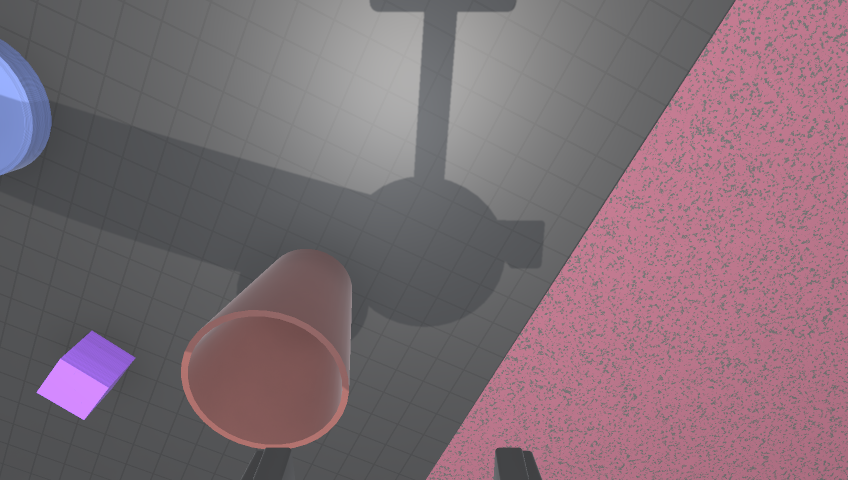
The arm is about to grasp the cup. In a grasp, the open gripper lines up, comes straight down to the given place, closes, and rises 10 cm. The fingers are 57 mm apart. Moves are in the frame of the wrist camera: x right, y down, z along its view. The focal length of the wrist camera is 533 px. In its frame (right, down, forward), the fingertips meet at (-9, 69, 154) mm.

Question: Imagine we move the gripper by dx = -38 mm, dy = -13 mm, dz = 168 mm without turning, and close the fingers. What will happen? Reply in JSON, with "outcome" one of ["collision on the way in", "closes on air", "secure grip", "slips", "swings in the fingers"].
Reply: {"outcome": "secure grip"}

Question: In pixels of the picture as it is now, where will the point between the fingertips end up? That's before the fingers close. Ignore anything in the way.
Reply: (347, 332)

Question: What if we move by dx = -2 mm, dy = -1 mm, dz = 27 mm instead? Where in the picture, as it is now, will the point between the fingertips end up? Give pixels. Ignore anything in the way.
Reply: (393, 439)

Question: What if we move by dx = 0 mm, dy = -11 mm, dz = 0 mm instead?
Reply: (394, 441)

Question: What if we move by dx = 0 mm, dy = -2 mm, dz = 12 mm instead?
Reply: (396, 455)

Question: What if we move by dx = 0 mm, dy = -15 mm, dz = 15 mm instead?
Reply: (396, 411)

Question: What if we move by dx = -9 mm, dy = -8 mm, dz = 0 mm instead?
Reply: (363, 452)

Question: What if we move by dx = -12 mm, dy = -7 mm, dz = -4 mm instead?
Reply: (350, 461)

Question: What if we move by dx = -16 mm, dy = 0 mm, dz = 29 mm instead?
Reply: (351, 441)

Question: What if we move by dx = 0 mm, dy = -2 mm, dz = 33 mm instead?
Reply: (399, 431)
